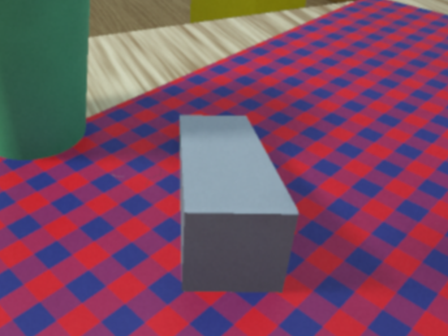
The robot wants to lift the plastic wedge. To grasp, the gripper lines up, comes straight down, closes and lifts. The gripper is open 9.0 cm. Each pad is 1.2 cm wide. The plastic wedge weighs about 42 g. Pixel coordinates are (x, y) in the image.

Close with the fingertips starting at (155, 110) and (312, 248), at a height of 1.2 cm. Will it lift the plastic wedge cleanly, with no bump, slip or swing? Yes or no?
No
